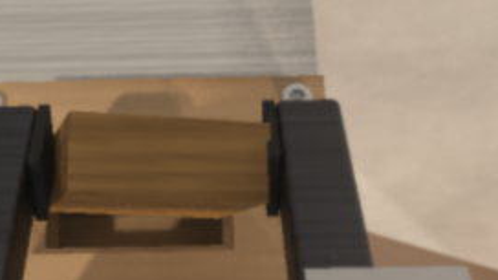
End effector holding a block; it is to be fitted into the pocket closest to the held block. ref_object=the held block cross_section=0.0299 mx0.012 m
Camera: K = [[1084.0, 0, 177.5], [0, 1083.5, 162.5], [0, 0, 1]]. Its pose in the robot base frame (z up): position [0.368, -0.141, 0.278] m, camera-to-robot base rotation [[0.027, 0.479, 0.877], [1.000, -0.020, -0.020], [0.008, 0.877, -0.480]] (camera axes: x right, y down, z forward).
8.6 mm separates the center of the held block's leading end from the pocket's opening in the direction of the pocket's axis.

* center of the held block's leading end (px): (135, 180)
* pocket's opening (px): (133, 207)
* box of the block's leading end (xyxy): [47, 141, 219, 218]
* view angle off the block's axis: 11°
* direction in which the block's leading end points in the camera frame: [-0.21, 0.12, 0.97]
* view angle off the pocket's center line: 27°
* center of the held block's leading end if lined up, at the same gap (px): (130, 185)
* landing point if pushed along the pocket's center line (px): (137, 202)

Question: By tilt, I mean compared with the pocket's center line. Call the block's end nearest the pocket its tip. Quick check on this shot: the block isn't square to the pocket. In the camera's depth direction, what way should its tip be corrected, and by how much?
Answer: Toward the camera, 23°

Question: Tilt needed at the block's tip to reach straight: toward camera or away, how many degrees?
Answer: Toward, 23°

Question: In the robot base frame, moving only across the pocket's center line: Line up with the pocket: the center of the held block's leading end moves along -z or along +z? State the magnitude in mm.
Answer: +z, 0.9 mm

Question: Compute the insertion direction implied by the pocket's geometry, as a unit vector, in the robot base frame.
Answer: [1.00, 0.00, 0.00]

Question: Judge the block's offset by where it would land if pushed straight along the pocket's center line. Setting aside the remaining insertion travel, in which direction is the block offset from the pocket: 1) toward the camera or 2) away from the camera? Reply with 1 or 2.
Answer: 2

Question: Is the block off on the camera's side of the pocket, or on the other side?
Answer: the other side

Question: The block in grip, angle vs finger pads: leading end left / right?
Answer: left

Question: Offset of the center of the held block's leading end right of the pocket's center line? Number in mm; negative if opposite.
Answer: 0.9

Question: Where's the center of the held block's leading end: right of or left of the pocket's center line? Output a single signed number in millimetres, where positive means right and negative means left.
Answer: 0.9

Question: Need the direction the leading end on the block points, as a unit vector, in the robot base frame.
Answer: [0.90, -0.23, -0.36]
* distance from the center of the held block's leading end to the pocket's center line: 1.2 mm
